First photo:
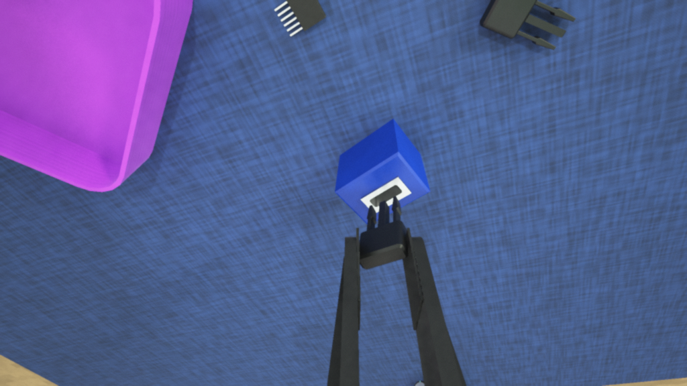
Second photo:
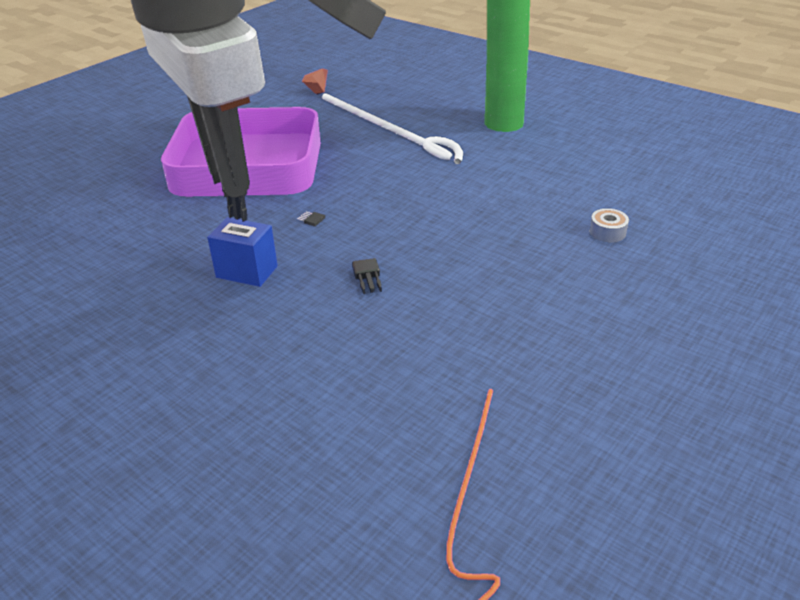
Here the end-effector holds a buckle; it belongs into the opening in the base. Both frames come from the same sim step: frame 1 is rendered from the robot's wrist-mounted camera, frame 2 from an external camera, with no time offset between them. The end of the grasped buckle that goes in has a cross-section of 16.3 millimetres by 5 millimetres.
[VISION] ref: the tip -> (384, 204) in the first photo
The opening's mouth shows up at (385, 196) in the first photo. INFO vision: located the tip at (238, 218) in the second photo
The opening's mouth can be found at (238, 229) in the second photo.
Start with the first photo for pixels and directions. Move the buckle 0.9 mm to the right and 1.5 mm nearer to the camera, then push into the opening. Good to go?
Not yet. That move goes the wrong way. Swing the buckle's back end 4° to the right and 4° further from the camera, pivoting on its tip. Turn it 10° anticlockwise, as seen from its back end. Shift the buckle 0.9 mm to the right and 1.5 mm further from the camera. Then guide it straight in.

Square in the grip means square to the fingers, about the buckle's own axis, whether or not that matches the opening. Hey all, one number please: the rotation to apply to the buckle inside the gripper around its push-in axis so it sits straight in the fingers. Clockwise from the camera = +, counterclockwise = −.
28°

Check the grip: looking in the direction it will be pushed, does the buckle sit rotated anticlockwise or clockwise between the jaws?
It sits rotated anticlockwise between the jaws.
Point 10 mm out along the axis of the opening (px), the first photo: (386, 208)
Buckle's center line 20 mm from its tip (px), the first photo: (383, 229)
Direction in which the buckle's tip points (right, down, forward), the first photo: [0.12, -0.53, 0.84]
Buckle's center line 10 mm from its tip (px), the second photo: (236, 207)
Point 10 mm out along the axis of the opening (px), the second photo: (236, 218)
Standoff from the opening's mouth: 8.8 mm
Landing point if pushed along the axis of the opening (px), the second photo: (240, 228)
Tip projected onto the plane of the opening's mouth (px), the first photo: (383, 194)

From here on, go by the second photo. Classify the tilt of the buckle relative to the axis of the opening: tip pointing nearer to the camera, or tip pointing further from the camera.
Nearer

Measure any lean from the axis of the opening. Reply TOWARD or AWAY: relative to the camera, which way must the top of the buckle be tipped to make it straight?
TOWARD

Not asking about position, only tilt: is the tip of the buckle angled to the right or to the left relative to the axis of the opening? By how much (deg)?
3° left
